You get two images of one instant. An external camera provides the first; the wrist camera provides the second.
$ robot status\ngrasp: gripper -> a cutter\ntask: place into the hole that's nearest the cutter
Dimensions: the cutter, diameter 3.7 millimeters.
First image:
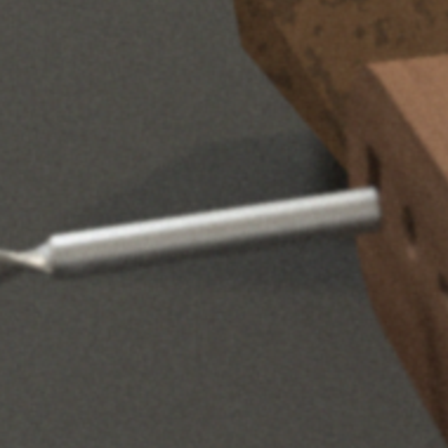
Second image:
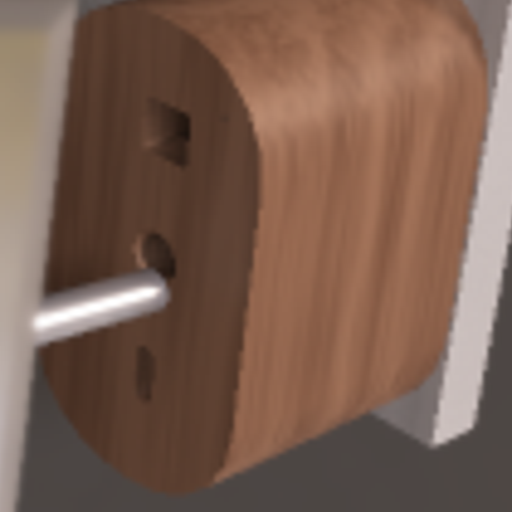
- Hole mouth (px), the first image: [409, 232]
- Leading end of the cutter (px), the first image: [380, 209]
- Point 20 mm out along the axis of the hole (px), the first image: [170, 263]
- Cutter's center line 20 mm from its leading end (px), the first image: [137, 246]
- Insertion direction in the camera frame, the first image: [0.96, -0.09, 0.25]
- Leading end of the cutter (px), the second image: [155, 288]
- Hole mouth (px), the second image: [154, 257]
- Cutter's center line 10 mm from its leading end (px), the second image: [59, 315]
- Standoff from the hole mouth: 2.6 mm
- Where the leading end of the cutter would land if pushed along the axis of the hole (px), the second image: [178, 279]
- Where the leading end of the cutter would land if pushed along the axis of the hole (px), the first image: [411, 205]
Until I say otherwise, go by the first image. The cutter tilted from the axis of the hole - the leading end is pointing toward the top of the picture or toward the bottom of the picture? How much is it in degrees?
1 deg up
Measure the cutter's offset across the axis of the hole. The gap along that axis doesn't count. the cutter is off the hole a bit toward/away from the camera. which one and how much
toward, 1.9 mm
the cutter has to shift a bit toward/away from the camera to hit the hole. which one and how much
away, 1.9 mm
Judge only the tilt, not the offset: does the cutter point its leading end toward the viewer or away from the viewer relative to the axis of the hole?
Toward
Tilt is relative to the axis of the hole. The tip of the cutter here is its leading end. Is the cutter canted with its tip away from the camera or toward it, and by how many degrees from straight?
Tip toward the camera, 5°
